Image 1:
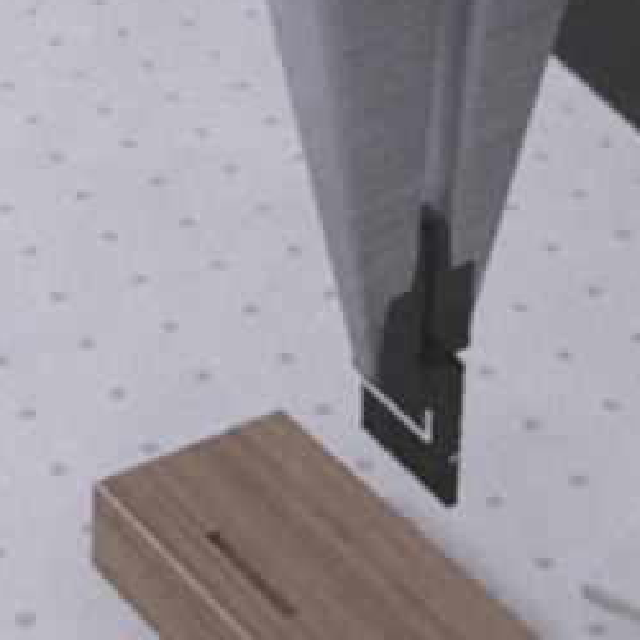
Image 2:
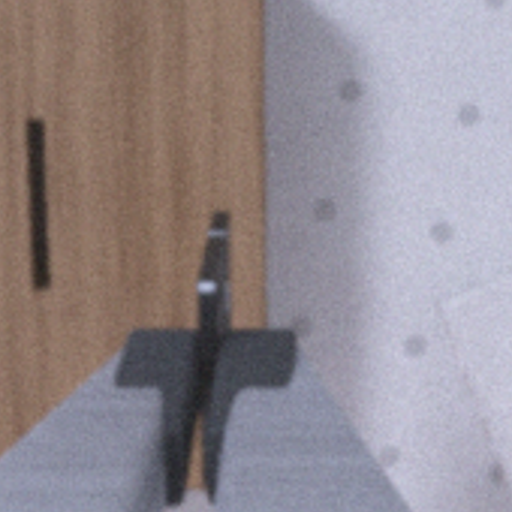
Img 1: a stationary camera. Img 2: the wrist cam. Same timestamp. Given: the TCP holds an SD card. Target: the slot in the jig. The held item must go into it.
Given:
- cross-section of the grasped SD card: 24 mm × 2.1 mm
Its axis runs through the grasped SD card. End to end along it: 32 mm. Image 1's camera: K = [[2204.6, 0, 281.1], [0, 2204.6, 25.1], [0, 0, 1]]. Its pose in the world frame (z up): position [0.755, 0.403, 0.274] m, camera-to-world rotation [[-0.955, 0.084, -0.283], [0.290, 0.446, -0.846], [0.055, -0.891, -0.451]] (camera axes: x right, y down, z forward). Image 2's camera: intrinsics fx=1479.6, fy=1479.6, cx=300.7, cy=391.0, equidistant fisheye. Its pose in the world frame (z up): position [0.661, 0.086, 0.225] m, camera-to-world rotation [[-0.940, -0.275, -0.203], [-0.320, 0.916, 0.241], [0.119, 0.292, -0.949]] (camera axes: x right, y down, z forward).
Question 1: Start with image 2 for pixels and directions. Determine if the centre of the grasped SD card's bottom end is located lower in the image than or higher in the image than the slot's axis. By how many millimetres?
9.8 mm lower

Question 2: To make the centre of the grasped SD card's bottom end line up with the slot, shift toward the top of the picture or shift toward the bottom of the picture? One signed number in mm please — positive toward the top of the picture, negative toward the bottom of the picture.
9.8

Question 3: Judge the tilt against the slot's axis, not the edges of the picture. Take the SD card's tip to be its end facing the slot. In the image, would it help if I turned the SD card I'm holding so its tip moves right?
No

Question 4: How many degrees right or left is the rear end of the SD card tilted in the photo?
6.8° left.

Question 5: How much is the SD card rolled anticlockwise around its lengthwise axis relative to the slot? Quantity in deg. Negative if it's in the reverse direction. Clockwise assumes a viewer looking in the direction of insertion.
0.0

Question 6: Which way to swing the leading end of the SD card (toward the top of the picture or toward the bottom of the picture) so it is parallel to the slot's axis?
down

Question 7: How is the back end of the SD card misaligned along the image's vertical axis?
Tilted down
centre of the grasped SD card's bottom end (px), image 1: (407, 465)
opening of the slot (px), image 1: (251, 573)
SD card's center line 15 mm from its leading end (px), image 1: (410, 401)
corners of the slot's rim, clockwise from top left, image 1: (204, 535), (217, 530), (299, 611), (287, 617)
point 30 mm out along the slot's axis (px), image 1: (260, 431)
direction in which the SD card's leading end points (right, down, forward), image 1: [0.00, 0.83, 0.56]
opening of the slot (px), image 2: (38, 205)
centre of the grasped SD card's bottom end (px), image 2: (223, 299)
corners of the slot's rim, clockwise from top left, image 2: (25, 119), (44, 118), (51, 290), (32, 291)
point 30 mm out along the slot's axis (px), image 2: (24, 248)
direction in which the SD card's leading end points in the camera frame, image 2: [0.00, -0.36, 0.93]
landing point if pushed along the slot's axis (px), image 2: (213, 268)
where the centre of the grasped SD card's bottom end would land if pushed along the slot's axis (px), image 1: (398, 554)

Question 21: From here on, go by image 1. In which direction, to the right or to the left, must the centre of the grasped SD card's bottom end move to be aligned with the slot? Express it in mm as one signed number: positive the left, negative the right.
25.2

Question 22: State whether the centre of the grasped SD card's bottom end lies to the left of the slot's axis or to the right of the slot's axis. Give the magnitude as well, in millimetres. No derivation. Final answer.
25.2 mm right

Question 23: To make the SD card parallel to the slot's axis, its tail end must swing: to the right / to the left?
right

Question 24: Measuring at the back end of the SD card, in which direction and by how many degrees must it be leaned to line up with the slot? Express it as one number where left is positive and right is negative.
-2.8°
